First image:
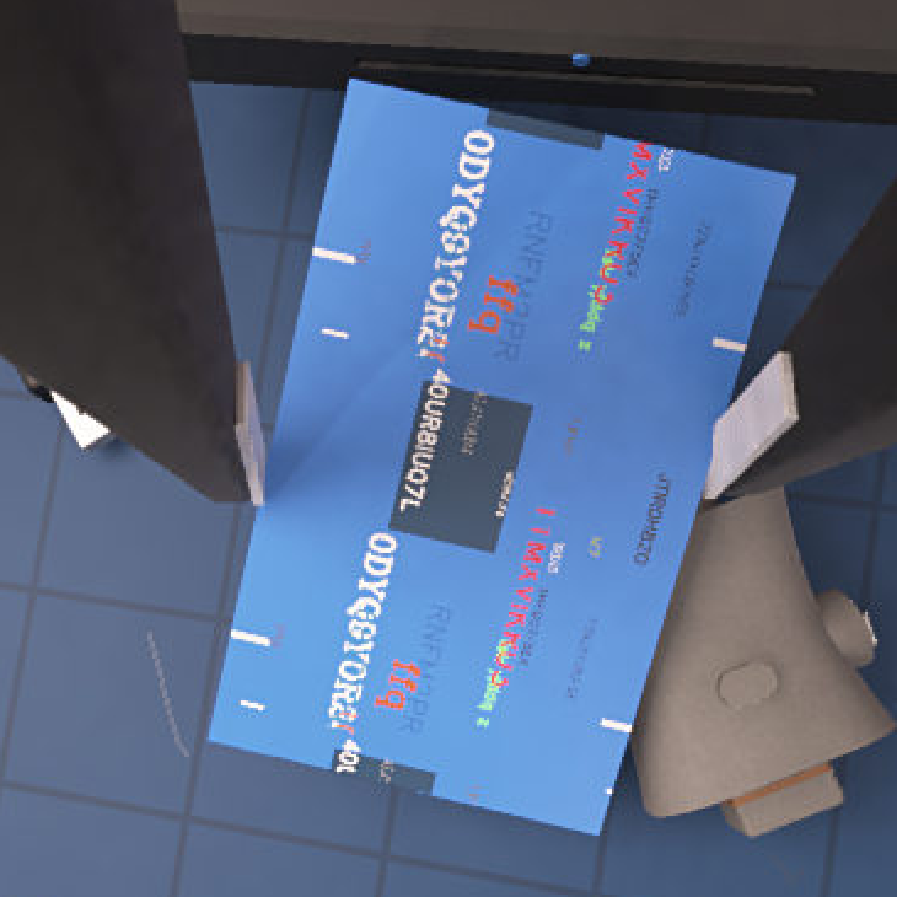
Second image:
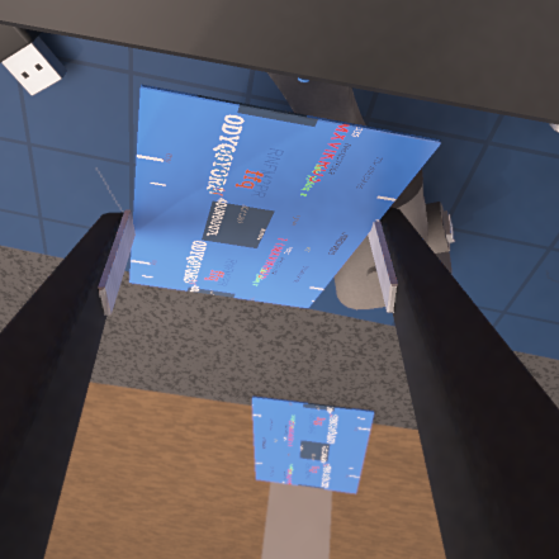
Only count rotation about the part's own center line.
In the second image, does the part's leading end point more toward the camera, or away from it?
toward
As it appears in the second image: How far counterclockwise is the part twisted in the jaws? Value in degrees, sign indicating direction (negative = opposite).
-4
